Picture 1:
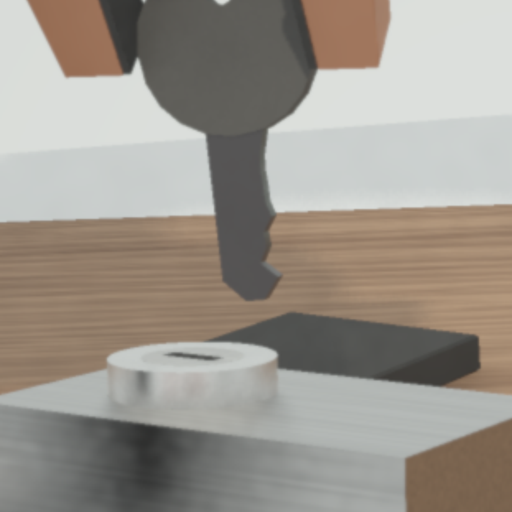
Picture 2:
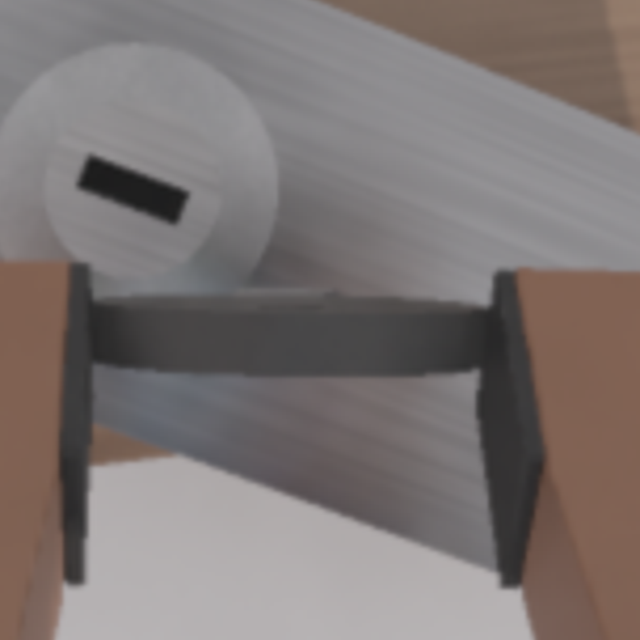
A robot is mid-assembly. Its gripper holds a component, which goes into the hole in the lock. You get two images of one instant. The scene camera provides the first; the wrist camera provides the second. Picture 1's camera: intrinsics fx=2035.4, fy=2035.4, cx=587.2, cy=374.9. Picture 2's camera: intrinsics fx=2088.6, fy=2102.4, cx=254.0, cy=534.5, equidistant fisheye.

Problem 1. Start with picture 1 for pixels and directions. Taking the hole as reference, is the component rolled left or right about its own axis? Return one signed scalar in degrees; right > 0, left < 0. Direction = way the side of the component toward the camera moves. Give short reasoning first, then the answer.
Across its leading end, its midline runs from [248, 300] to [266, 298]
Matched to the hole, that would run from [250, 300] to [265, 299]
So it's rolled about 20° right
Answer: +20

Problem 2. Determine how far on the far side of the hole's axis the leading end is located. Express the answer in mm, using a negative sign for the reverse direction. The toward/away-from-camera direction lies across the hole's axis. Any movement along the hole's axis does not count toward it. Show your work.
Leading end at [257, 299], hole at [192, 356]
Gap along the axis ≈ 9.8 mm
Pushed straight in, it lands at [259, 370]
Its miss has a component of 15.4 px to the near side
Scale that way ≈ 1.31 px/mm
Offset = 15.4 / 1.31 = 11.8 mm
Answer: -11.8

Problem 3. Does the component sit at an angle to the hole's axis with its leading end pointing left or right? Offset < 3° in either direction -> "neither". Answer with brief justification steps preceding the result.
Leading end at [257, 299]
30 mm back along its center line: [232, 78]
If it were straight, that would be at [252, 77]
The difference has a component of 20.2 px left
At about 7.58 px/mm, that's 20.2 / 7.58 = 2.7 mm
Its tail end leans asin(2.7 / 30) = 5° that way, so its leading end points right
Answer: Right

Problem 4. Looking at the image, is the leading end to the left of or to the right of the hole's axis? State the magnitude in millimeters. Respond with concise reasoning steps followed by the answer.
Leading end at [257, 299], hole at [192, 356]
Gap along the axis ≈ 9.8 mm
Pushed straight in, it lands at [259, 370]
Its miss has a component of 66.3 px right
Scale that way ≈ 7.28 px/mm
Offset = 66.3 / 7.28 = 9.1 mm
Answer: 9.1 mm right

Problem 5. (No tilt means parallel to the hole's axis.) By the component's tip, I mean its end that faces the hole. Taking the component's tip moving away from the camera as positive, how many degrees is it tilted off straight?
-4°

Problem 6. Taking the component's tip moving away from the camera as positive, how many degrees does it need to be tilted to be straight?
4°
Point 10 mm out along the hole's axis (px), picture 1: [190, 286]
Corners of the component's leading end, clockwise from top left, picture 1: [246, 301], [251, 299], [269, 297], [264, 300]
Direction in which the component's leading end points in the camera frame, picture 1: [0.09, 0.99, 0.14]
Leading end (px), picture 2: [292, 305]
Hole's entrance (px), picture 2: [132, 189]
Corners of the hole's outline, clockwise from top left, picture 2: [88, 152], [190, 191], [177, 226], [74, 187]
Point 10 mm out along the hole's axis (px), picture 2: [136, 193]
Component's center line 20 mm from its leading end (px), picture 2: [290, 319]
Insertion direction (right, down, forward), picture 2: [-0.08, -0.19, 0.98]
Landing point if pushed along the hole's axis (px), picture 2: [280, 295]
